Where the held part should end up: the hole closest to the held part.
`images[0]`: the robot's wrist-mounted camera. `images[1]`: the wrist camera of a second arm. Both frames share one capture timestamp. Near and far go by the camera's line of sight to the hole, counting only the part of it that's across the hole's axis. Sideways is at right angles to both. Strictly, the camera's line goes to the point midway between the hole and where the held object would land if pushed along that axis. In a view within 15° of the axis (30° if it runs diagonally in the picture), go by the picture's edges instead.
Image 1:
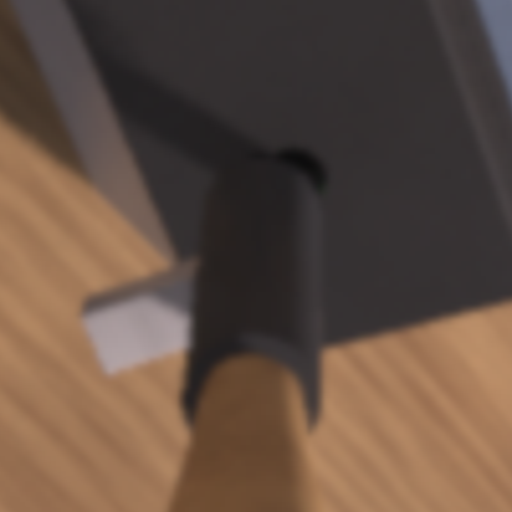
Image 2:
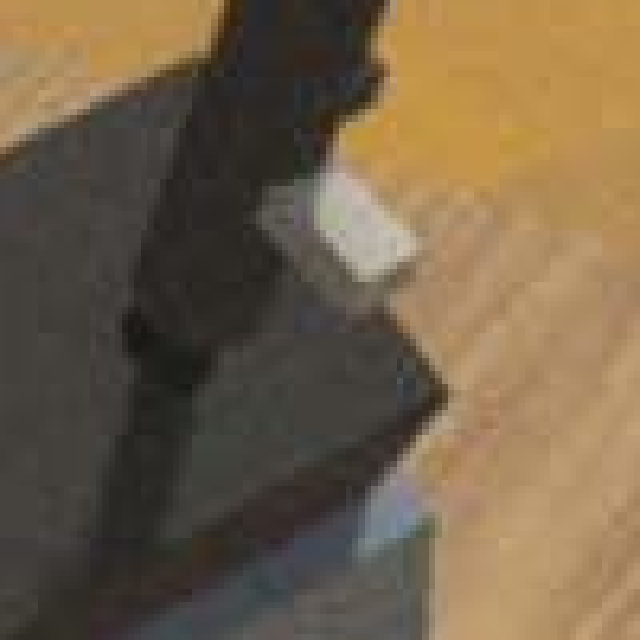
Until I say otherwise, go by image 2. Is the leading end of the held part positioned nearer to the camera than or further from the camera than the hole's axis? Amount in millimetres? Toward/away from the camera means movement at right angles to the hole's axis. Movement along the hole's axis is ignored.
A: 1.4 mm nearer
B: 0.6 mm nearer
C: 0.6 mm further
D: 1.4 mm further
A
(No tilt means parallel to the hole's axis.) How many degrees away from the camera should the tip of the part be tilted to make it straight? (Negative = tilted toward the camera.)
4°
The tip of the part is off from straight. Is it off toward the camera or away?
toward
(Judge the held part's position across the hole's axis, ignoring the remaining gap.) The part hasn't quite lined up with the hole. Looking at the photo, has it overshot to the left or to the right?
It has overshot to the right.
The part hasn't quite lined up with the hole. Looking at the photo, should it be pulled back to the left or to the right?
It should be pulled back to the left.
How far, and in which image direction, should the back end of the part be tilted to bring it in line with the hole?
11° to the right
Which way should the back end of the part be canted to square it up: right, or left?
It should be canted right.
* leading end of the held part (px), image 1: [262, 177]
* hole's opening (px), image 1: [296, 175]
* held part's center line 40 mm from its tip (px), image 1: [249, 443]
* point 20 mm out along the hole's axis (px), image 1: [233, 310]
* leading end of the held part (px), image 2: [173, 370]
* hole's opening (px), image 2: [157, 338]
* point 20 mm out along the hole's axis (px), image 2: [296, 148]
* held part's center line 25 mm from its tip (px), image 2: [285, 57]
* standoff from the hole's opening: 0.5 mm
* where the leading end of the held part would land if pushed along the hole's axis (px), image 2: [169, 374]
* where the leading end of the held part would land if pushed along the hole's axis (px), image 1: [263, 174]
